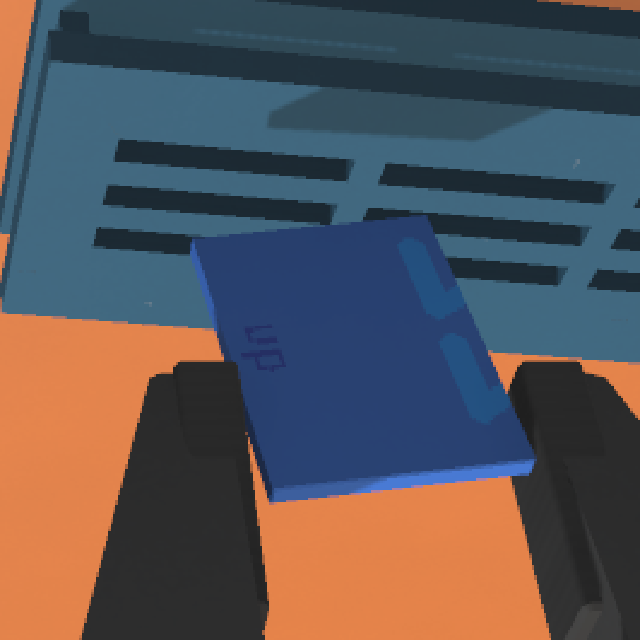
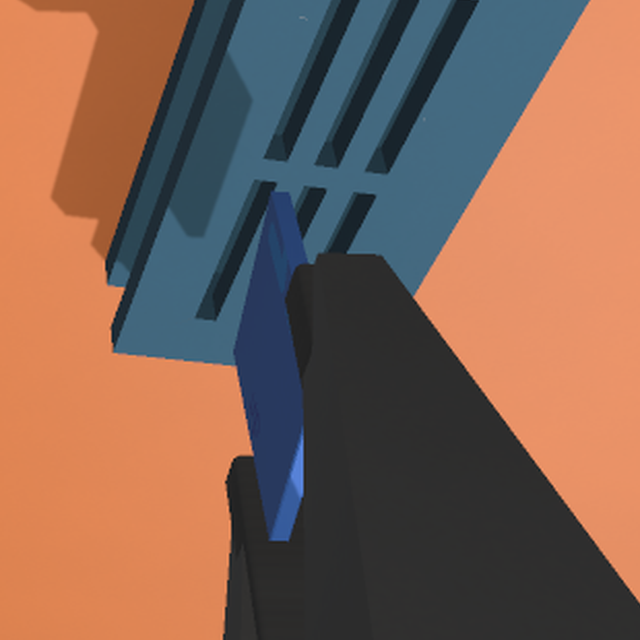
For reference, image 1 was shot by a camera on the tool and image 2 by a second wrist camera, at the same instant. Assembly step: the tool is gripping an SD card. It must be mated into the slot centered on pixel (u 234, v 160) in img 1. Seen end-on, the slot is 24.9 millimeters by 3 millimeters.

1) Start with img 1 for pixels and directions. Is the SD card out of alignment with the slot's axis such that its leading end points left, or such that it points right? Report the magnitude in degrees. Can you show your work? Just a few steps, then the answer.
Leading end at (307, 233)
30 mm back along its center line: (397, 465)
If it were straight, that would be at (349, 471)
The difference has a component of 47.7 px right
At about 11.5 px/mm, that's 47.7 / 11.5 = 4.1 mm
Its back end leans asin(4.1 / 30) = 8° that way, so its leading end points left
Answer: Left, 8 degrees
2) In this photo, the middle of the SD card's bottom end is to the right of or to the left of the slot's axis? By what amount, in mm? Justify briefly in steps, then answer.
Leading end at (307, 233), slot at (234, 160)
Gap along the axis ≈ 9.9 mm
Pushed straight in, it lands at (295, 165)
Its miss has a component of 59.9 px right
Scale that way ≈ 9.83 px/mm
Offset = 59.9 / 9.83 = 6.1 mm
Answer: Right, 6.1 mm
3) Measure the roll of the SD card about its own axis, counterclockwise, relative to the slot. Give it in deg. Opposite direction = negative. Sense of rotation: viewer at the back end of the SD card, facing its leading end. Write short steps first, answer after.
Across its leading end, its midline runs from (190, 244) to (423, 221)
Matched to the slot, that would run from (193, 234) to (419, 231)
So it's rolled about 7° counterclockwise
Answer: +7
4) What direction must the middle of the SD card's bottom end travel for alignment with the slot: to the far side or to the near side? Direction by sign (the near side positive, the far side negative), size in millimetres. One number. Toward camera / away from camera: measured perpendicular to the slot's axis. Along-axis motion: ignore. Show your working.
Img 1: leading end at (307, 233), slot at (234, 160)
Img 2: leading end at (259, 274), slot at (234, 253)
Let g be the gap along the axis, d the offset away from img 1's camera, and s the offset to the right in img 1
s ≈ 6.1 mm
In img 1 it looks 8.3 mm out along the axis: 0.68 g + 0.73 d - 0.02 s = 8.3
In img 2 it looks 2.6 mm across the axis (right is positive): 1.0 d + 0.05 s = 2.6
Solving: g = 9.9 mm, d = 2.3 mm
Answer: +2.3
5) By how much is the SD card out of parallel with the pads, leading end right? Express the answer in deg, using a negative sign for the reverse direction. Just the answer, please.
-8
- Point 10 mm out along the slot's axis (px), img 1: (244, 229)
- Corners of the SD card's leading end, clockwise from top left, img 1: (191, 237), (425, 213), (421, 229), (189, 252)
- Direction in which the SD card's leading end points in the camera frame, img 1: [-0.14, -0.77, 0.62]
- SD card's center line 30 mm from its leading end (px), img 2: (299, 451)
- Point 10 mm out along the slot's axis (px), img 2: (243, 311)
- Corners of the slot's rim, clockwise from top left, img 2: (254, 179), (278, 182), (216, 320), (194, 318)
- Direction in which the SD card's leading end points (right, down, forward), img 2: [0.01, -0.70, 0.72]
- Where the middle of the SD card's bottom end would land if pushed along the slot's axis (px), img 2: (249, 216)
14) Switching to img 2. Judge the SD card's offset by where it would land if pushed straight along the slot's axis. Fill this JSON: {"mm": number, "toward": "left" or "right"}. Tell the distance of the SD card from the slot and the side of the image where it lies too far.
{"mm": 2.6, "toward": "right"}
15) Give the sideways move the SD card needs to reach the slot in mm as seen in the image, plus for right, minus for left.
-2.6 mm
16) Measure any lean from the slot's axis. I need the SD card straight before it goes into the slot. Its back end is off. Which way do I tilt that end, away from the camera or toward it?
Away from the camera.
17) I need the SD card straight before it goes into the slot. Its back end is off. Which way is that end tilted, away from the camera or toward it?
Toward the camera.
